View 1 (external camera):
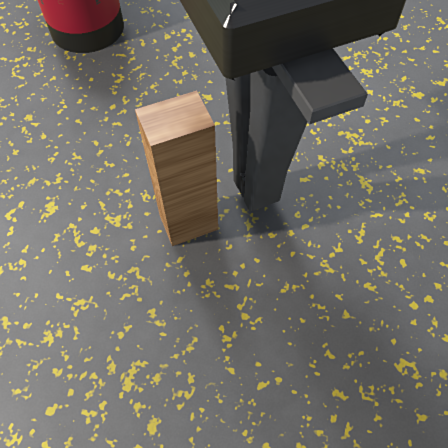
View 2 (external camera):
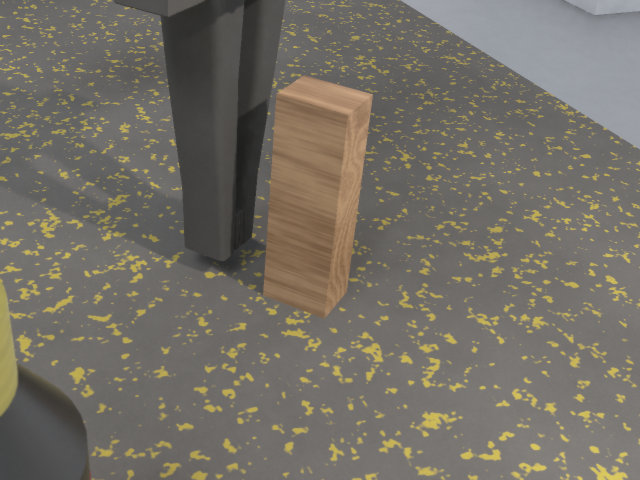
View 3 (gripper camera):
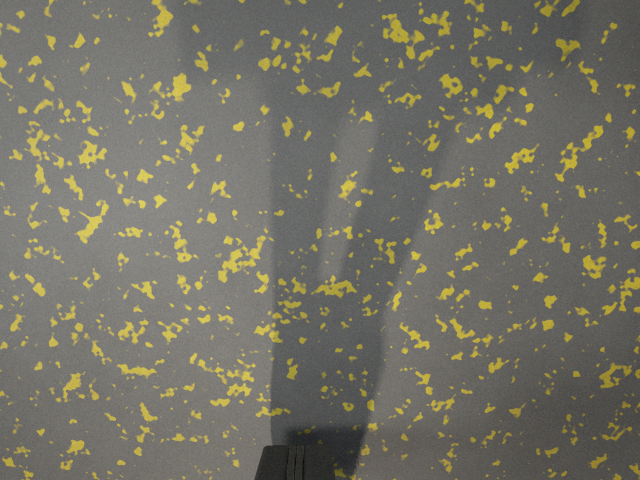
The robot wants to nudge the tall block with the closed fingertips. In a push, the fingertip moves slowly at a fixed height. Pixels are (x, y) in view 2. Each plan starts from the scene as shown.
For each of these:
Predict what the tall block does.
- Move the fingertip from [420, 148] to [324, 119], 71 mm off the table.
It starts to tip over.
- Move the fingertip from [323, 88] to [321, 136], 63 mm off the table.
It starts to tip over.
